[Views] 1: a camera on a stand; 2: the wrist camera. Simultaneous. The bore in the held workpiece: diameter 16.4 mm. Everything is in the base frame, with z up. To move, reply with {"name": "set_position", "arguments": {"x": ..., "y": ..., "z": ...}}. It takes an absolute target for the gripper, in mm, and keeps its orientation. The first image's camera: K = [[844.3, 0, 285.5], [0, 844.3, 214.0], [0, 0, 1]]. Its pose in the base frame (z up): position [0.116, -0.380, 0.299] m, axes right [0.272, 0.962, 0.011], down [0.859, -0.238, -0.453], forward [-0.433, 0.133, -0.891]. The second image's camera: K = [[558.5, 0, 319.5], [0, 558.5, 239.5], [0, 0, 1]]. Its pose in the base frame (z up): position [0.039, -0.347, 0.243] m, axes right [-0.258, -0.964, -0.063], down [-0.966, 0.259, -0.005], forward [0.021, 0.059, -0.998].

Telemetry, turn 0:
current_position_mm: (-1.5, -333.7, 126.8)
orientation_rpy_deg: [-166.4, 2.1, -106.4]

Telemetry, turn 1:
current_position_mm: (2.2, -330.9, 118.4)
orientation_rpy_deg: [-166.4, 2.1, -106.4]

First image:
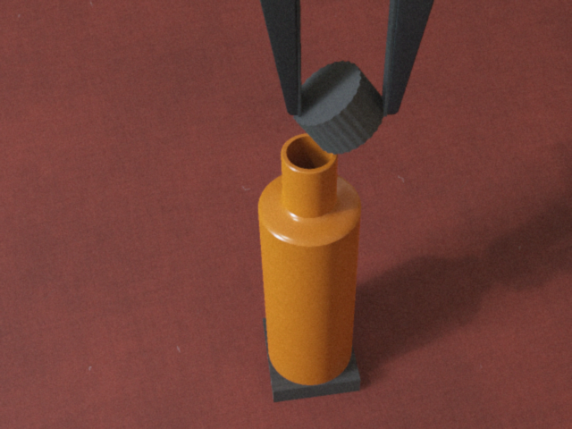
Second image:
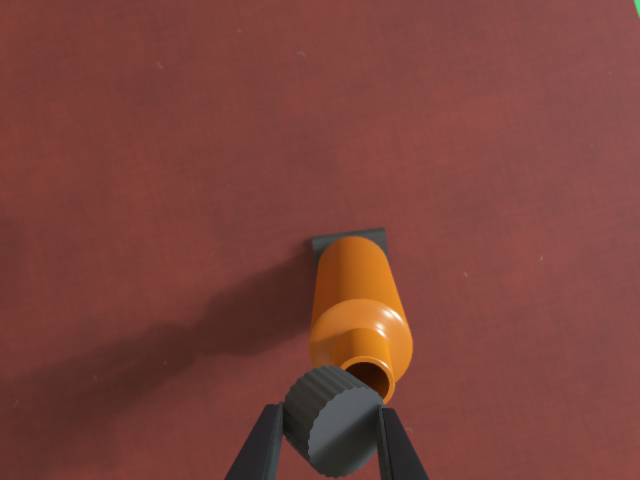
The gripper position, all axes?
(2.2, -330.9, 118.4)
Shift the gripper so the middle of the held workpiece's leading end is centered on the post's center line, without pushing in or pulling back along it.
{"name": "set_position", "arguments": {"x": -0.5, "y": -341.5, "z": 118.1}}
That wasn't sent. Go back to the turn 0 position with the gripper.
{"name": "set_position", "arguments": {"x": -1.5, "y": -333.7, "z": 126.8}}
